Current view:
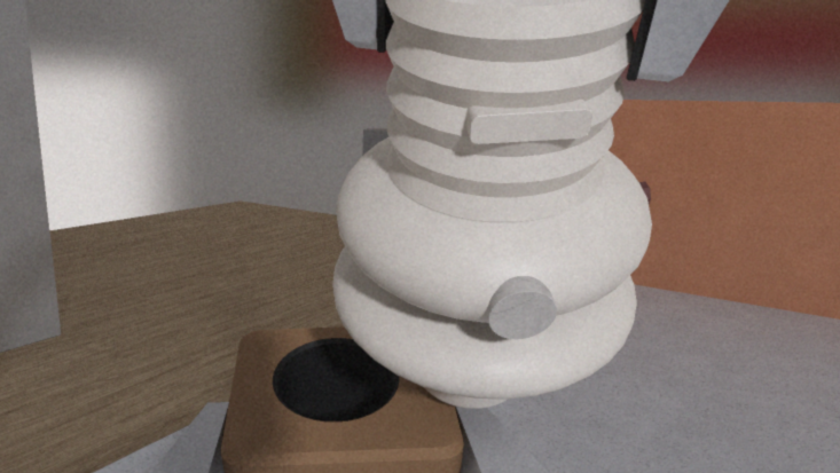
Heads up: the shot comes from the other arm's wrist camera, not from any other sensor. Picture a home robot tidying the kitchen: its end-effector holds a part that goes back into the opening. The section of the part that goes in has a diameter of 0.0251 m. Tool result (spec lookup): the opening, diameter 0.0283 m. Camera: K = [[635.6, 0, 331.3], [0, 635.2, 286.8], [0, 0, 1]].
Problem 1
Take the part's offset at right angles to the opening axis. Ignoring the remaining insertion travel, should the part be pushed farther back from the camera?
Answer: Yes.

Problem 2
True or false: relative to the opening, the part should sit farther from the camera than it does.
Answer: True

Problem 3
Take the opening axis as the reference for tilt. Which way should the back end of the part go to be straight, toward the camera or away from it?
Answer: Away from the camera, by 8.6°.

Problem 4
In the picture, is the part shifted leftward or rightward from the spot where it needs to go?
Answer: It's shifted rightward.

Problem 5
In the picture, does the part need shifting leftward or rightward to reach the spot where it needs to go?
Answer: It needs shifting leftward.

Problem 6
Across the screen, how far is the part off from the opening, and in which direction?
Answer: 30.4 mm to the right
